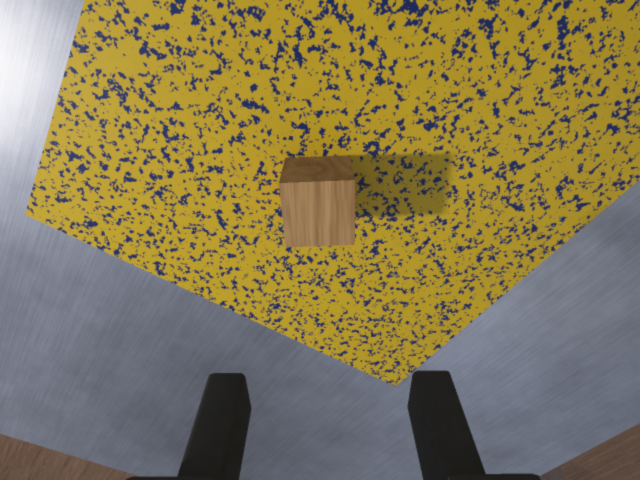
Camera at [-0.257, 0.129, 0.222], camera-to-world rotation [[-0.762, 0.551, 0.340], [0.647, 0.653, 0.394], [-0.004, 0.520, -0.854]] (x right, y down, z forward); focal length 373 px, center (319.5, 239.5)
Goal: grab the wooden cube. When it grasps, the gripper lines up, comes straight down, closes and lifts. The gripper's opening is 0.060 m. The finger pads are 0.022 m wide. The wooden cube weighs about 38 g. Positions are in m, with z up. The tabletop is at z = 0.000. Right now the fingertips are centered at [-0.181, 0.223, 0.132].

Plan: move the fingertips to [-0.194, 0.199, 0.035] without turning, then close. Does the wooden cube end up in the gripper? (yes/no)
yes

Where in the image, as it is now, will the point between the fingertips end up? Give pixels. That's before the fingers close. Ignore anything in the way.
[316, 208]

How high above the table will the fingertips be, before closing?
0.035 m

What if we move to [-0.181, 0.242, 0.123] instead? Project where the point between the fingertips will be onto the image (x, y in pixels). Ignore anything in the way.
[357, 393]

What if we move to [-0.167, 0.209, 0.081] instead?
[286, 298]

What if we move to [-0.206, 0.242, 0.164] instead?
[435, 479]

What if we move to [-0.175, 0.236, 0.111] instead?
[335, 369]
